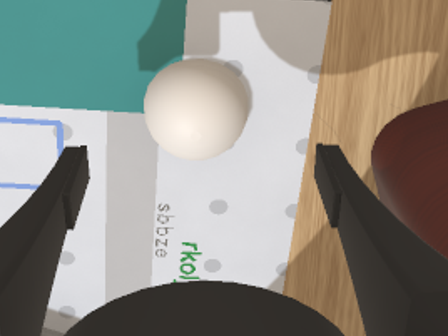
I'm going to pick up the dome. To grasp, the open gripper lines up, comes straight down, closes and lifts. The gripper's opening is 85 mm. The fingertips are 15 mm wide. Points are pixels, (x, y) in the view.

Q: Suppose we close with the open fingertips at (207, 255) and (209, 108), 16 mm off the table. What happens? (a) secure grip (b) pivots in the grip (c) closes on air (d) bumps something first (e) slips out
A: d
